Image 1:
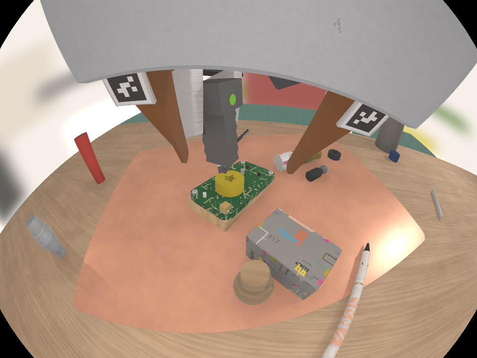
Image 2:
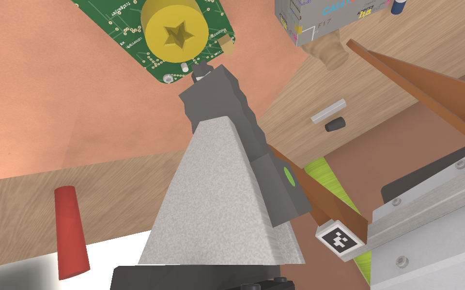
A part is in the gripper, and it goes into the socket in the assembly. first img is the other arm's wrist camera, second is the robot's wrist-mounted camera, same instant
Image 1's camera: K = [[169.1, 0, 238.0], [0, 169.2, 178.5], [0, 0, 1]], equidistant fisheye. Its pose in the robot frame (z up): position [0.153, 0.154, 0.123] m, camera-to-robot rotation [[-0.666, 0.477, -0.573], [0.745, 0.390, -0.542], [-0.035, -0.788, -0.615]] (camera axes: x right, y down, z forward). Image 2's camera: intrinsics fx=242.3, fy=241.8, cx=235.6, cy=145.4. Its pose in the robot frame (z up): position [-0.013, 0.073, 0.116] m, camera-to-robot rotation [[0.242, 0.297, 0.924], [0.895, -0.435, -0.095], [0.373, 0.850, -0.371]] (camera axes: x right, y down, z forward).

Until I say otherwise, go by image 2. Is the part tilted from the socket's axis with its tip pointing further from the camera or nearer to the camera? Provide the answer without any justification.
nearer
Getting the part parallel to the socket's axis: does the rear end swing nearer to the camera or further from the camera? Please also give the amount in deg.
7° nearer
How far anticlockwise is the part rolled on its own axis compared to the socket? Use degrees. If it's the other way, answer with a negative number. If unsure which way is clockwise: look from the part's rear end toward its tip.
8
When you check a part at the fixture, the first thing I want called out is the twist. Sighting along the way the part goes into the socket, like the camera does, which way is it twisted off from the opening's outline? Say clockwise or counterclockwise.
counterclockwise
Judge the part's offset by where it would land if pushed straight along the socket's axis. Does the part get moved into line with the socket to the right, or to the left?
left
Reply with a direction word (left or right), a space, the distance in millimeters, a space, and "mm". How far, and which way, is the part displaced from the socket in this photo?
right 4.1 mm
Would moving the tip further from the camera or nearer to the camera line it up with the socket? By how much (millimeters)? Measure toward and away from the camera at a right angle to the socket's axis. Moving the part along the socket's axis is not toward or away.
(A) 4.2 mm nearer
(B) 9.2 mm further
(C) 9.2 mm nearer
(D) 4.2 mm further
C
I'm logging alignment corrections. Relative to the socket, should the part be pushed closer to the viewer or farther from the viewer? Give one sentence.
It should be pushed closer to the viewer.
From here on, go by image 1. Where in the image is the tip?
[223, 170]
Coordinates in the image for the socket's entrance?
[229, 177]
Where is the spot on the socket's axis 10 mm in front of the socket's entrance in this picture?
[229, 168]
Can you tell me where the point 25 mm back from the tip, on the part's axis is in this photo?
[220, 144]
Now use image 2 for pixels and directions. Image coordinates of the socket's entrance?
[178, 36]
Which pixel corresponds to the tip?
[200, 68]
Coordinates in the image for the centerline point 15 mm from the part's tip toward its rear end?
[211, 93]
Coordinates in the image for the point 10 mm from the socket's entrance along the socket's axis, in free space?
[183, 51]
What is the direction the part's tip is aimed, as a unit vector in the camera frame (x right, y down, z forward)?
[-0.38, -0.86, 0.35]
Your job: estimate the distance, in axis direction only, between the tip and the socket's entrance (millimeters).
12.9
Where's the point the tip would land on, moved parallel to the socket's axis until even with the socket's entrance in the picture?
[193, 50]
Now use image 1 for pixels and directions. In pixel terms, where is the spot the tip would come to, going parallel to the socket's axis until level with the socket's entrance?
[224, 183]
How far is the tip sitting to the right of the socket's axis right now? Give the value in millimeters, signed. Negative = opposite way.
-5.1
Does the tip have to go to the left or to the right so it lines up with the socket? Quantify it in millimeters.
5.1 mm right
